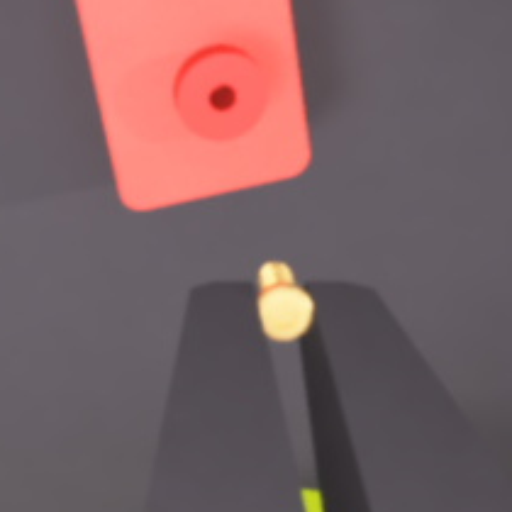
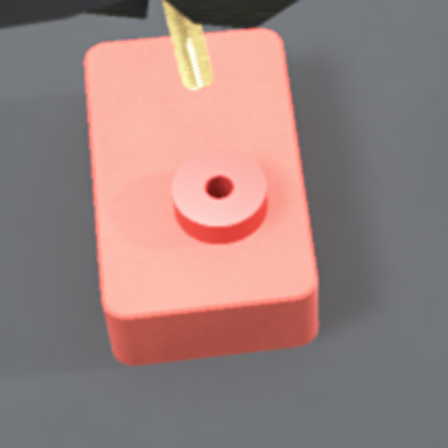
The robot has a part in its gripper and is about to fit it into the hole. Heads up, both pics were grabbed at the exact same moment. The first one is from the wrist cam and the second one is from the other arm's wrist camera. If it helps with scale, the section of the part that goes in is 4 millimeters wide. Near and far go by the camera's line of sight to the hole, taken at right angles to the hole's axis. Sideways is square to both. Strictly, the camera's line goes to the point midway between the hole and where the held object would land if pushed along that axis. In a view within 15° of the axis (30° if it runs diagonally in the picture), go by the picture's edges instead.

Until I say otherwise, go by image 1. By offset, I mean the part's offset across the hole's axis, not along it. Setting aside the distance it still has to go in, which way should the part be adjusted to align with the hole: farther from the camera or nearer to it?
Nearer
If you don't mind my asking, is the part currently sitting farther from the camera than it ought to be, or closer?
farther
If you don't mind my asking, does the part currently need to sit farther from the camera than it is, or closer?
closer
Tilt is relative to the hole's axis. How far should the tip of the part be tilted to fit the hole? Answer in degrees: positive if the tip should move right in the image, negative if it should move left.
-2°
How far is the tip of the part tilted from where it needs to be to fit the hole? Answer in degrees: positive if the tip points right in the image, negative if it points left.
+2°
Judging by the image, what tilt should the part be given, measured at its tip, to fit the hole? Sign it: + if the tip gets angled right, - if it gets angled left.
-2°
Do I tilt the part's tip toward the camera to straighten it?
Yes.
